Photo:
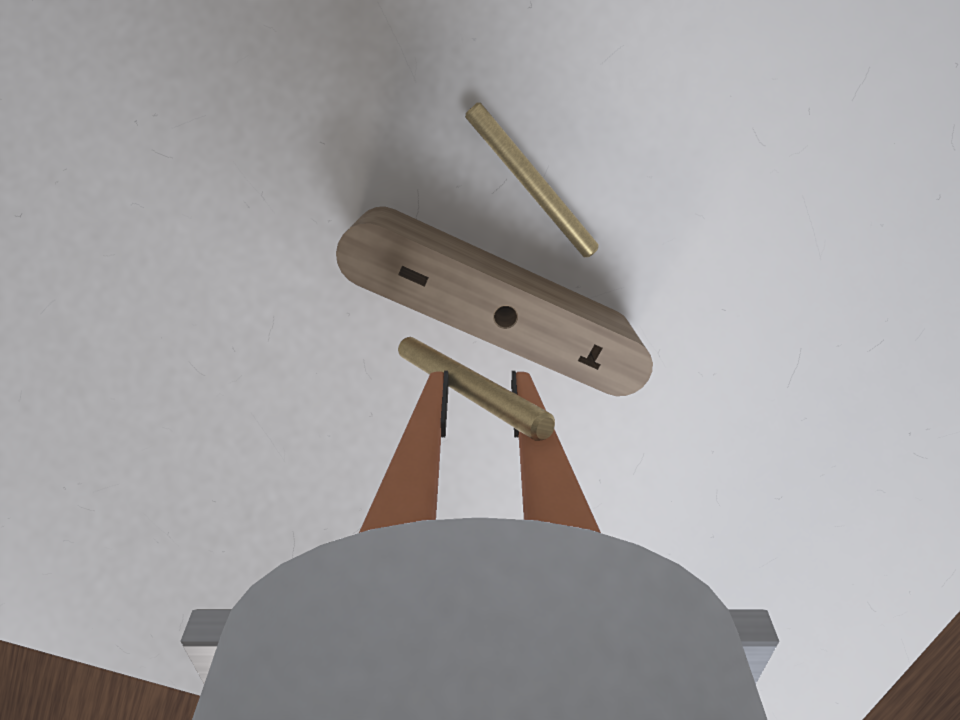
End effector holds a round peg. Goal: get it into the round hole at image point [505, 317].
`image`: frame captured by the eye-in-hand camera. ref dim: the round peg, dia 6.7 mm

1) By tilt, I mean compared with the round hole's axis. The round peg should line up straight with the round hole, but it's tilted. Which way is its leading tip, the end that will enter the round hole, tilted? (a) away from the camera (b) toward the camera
a

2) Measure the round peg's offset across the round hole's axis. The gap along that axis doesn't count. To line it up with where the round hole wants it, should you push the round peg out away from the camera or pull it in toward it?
Pull in

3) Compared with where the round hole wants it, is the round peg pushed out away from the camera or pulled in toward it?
Pushed out

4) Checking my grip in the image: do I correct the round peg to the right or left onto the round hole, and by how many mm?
Right, 28 mm

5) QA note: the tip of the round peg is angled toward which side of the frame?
Left
